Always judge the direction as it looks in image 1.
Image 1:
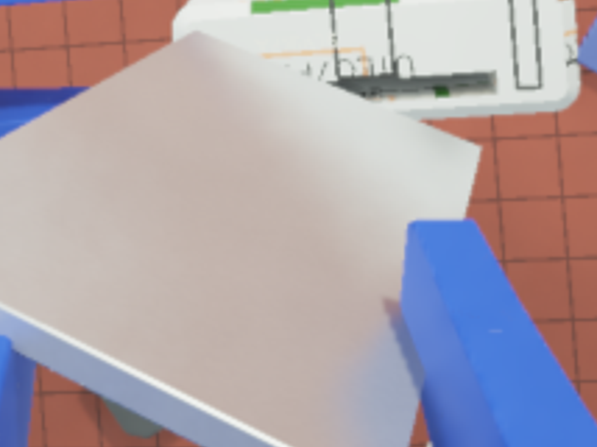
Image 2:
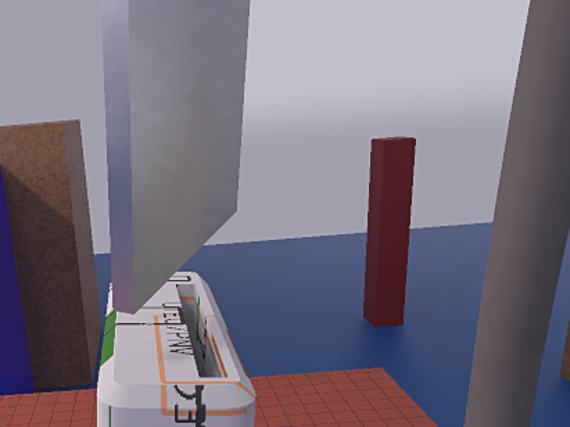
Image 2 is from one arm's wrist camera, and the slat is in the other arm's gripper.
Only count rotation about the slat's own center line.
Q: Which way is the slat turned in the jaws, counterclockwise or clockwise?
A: clockwise

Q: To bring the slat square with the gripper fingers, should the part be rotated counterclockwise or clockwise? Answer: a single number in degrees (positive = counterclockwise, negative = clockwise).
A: 19

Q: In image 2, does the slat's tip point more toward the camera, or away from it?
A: away
